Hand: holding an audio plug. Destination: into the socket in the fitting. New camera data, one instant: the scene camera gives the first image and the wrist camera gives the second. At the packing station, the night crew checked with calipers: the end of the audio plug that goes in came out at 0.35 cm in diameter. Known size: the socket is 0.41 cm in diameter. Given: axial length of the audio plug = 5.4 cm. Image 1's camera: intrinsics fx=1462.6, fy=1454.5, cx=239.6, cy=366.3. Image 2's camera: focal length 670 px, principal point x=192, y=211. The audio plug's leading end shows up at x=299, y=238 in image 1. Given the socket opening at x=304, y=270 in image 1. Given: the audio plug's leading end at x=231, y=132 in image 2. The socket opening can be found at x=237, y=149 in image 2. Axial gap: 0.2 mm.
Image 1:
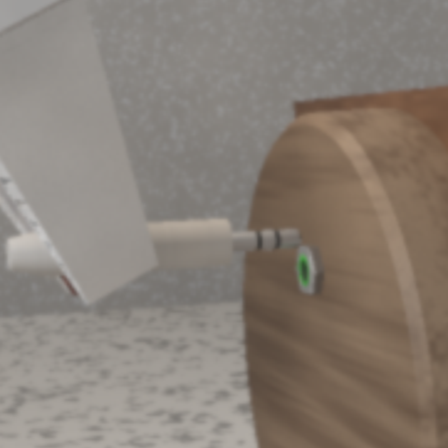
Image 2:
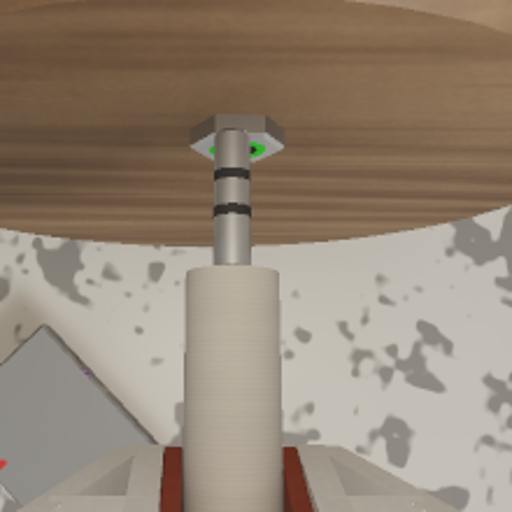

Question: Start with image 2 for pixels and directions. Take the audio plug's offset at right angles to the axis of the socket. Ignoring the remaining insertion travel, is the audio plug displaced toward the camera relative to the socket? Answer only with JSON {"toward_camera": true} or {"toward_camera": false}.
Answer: {"toward_camera": true}
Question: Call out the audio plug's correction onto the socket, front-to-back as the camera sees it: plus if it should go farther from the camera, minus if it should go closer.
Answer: +6.0 mm
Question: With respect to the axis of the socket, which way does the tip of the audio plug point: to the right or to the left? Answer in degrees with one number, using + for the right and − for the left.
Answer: 0.3
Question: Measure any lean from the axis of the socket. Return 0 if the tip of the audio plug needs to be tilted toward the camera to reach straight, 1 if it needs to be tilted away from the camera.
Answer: 0
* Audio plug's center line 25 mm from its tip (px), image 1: x=167, y=245
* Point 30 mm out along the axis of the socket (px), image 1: x=146, y=286
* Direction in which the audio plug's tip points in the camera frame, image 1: [0.96, -0.08, 0.27]
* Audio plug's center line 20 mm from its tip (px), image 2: x=232, y=339
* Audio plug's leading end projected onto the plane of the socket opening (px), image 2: x=231, y=130
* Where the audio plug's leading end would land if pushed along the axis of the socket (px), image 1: x=300, y=238
